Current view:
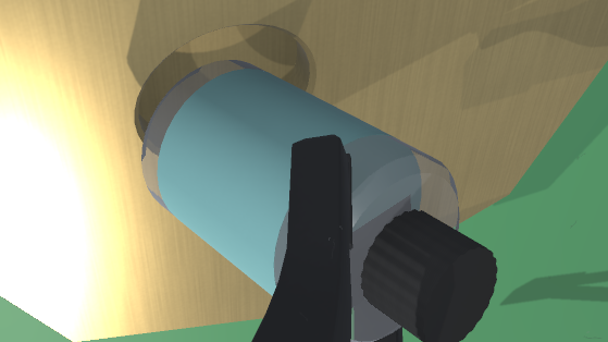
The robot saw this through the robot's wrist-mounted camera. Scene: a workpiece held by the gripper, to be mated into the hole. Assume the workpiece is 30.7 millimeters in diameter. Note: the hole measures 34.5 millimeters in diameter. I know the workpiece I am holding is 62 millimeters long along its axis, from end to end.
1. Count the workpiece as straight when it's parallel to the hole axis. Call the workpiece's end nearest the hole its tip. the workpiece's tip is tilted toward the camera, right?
no
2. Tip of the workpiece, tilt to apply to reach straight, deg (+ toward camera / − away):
13°
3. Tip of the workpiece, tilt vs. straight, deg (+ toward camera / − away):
-13°
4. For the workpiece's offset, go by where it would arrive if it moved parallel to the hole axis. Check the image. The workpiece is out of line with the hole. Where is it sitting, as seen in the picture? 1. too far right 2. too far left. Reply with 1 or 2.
2
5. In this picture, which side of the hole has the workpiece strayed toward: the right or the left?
It has strayed toward the left.
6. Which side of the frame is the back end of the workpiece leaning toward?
Right
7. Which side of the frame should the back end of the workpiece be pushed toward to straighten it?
Left
